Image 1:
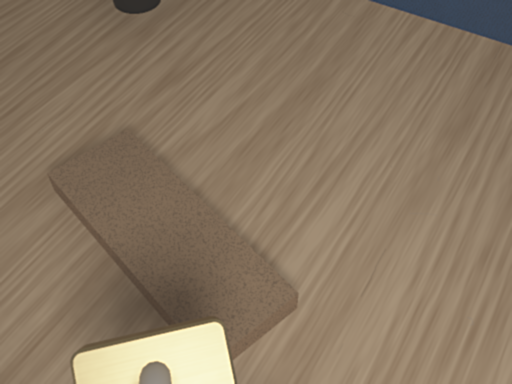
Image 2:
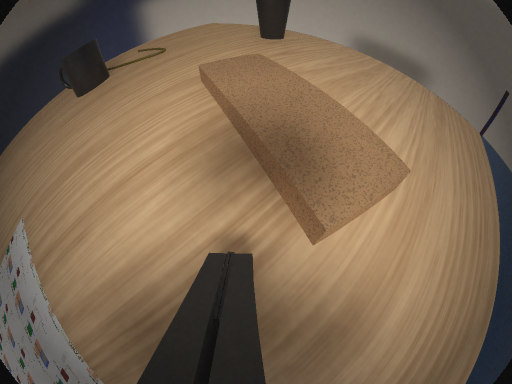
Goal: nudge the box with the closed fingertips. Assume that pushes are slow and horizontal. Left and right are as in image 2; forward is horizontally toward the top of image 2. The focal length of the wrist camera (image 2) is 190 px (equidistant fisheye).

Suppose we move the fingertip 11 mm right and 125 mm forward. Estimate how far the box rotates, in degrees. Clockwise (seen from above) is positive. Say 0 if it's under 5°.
0

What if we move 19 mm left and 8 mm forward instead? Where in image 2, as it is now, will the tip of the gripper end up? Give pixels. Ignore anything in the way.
(190, 247)

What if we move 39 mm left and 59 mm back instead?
(142, 381)
